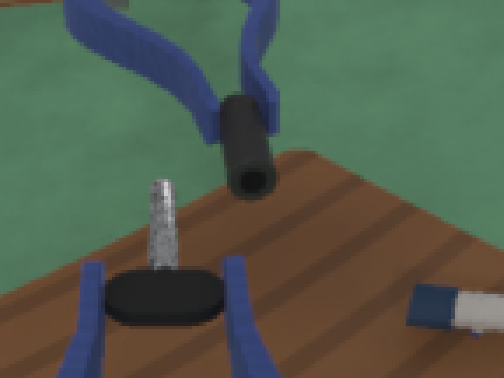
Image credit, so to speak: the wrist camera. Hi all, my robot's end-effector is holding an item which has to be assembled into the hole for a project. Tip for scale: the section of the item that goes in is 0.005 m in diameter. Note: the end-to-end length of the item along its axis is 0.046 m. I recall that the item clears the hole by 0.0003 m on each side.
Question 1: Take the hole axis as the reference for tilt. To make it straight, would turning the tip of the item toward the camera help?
Yes

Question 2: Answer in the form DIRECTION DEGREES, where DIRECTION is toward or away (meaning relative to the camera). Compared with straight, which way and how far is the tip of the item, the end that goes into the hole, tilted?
away 7

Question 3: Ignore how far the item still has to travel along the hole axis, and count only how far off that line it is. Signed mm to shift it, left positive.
-17.7 mm

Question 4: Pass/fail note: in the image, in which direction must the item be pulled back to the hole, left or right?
Right

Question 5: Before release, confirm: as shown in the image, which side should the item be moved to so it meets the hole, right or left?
Right
